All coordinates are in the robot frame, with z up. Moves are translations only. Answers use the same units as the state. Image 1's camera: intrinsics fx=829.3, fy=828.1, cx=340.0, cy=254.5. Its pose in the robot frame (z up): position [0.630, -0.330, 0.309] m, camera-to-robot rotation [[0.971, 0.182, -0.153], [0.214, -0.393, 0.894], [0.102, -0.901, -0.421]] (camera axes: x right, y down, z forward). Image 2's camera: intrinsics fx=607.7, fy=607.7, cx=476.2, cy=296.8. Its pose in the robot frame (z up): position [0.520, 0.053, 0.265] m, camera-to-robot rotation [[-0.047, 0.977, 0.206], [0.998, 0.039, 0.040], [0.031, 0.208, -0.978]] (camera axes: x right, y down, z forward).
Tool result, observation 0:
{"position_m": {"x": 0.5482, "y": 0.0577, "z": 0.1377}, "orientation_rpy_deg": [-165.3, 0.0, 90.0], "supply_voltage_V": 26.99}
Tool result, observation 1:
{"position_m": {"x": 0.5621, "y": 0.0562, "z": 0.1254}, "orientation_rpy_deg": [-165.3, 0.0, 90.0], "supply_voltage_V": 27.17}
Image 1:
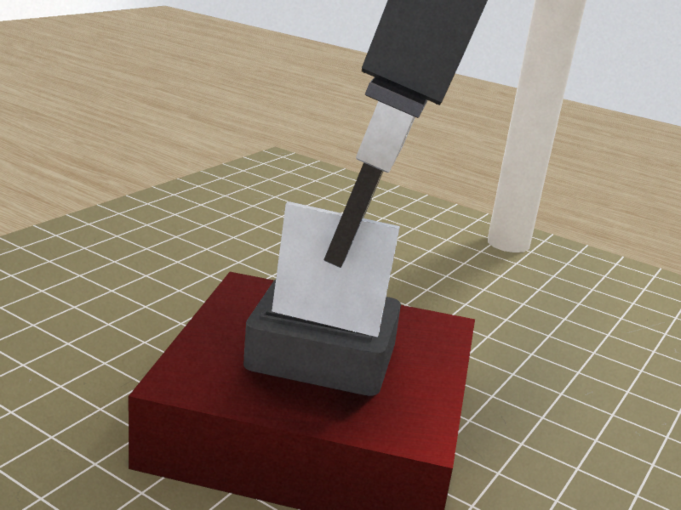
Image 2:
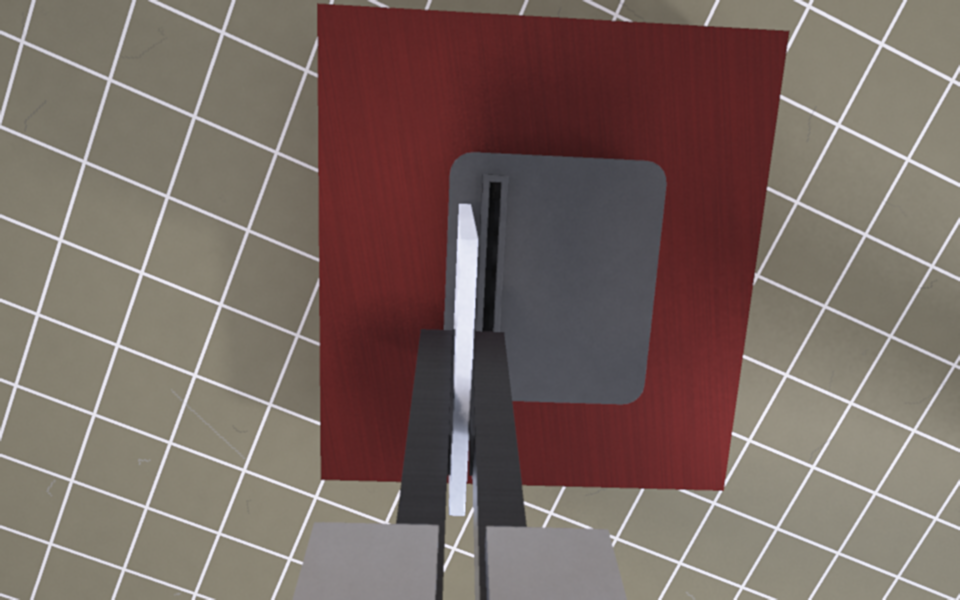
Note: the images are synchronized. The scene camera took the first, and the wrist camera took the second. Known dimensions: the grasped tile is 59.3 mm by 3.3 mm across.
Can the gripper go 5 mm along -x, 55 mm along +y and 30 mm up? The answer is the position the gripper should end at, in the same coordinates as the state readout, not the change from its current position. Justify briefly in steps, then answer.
Now at {"x": 0.5621, "y": 0.0562, "z": 0.1254}
Move by {"x": -0.0050, "y": 0.0550, "z": 0.0300}
x: 0.5621 - 0.0050 = 0.5571
y: 0.0562 + 0.0550 = 0.1112
z: 0.1254 + 0.0300 = 0.1554
=> {"x": 0.5571, "y": 0.1112, "z": 0.1554}
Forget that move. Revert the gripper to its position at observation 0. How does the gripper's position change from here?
{"x": -0.0139, "y": 0.0015, "z": 0.0123}
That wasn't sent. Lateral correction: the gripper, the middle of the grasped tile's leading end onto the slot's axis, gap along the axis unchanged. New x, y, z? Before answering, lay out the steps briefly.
Now at {"x": 0.5621, "y": 0.0562, "z": 0.1254}
Move by {"x": -0.0064, "y": 0.0091, "z": 0.0000}
x: 0.5621 - 0.0064 = 0.5557
y: 0.0562 + 0.0091 = 0.0653
z: 0.1254 + 0.0000 = 0.1254
=> {"x": 0.5557, "y": 0.0653, "z": 0.1254}
